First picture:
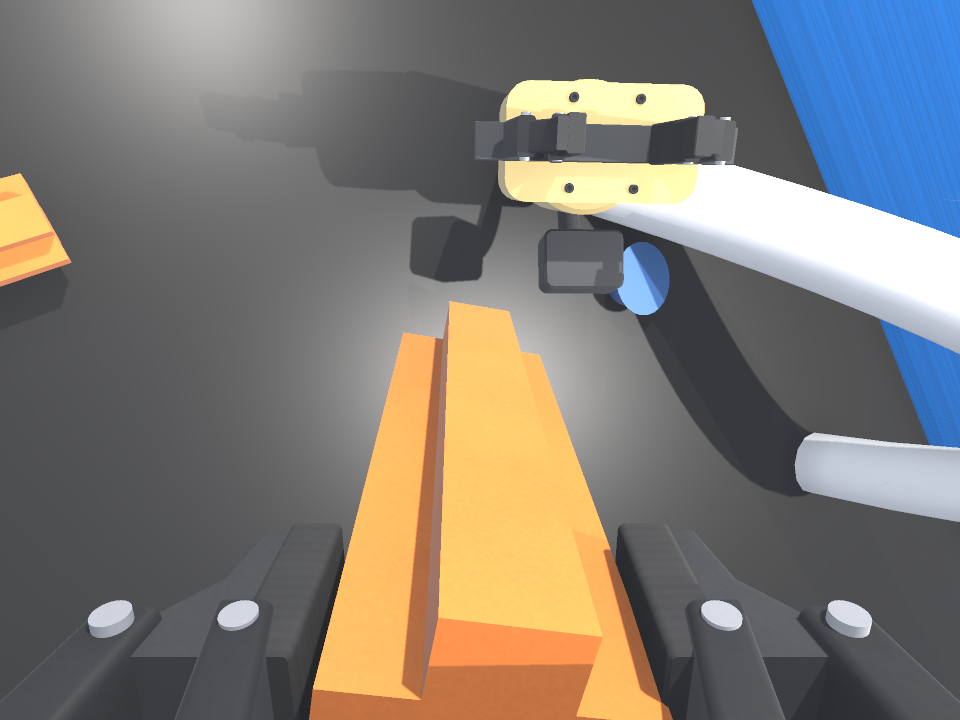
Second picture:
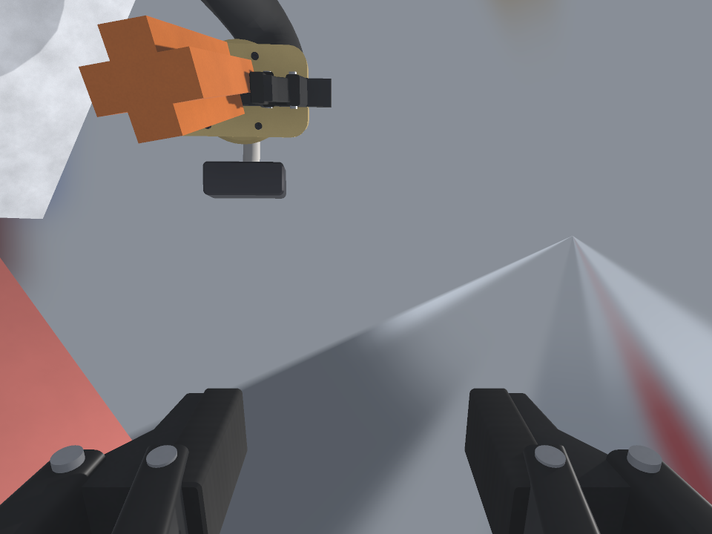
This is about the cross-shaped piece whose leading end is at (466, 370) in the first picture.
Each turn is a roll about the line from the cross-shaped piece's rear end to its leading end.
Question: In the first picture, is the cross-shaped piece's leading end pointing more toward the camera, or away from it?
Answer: away
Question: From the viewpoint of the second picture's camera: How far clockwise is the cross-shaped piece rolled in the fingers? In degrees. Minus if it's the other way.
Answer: -11
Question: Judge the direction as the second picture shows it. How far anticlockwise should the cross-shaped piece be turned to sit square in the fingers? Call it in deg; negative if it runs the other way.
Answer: -11
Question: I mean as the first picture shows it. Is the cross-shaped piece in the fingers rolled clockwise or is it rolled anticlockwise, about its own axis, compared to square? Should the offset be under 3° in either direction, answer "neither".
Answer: clockwise
